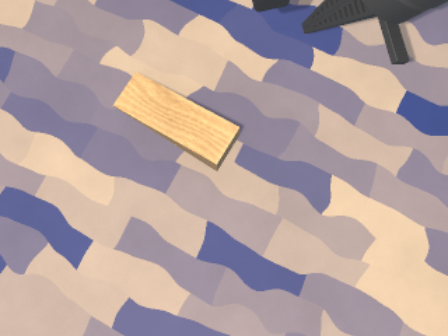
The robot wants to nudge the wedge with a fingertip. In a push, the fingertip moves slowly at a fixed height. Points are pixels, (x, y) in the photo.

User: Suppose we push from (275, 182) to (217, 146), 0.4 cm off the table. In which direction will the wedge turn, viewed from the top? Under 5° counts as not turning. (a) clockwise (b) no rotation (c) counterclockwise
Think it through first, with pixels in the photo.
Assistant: In the photo, it goes mostly left.
The center of mass is at (189, 127).
The push's line passes through the center of mass.
Pushing left, through the center of mass, slides it with almost no turn.
Answer: b
